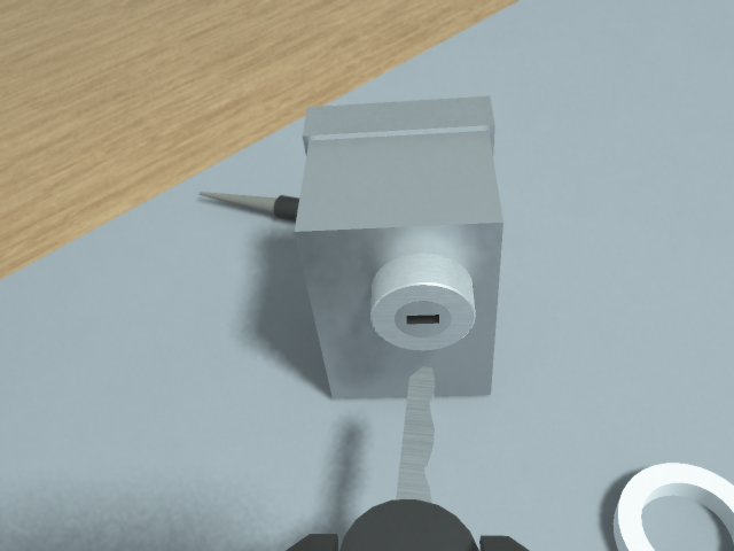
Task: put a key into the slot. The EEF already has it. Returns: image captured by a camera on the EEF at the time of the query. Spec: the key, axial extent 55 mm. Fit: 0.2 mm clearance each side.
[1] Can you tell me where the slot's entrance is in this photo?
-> [422, 319]
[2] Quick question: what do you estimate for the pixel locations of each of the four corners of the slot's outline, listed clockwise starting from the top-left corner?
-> [406, 315], [439, 314], [439, 323], [406, 324]
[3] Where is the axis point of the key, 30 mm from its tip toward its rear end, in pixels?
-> [415, 502]
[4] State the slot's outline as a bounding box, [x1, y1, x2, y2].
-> [406, 314, 439, 324]
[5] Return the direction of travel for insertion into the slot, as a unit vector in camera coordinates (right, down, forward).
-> [0.03, -0.72, 0.69]
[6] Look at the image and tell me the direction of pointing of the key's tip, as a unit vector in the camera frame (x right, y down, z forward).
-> [0.13, -0.72, 0.68]
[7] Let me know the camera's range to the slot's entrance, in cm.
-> 15.5 cm
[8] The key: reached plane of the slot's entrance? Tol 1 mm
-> no
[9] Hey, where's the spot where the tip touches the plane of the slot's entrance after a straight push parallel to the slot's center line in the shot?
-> [425, 321]
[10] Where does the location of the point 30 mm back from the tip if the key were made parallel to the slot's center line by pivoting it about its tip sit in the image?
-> [431, 503]
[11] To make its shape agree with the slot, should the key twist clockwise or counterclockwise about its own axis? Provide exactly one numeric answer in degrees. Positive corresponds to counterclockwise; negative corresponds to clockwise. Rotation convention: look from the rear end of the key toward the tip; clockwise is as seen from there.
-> 2
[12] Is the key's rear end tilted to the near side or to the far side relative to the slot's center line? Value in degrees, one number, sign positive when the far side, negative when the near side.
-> 0
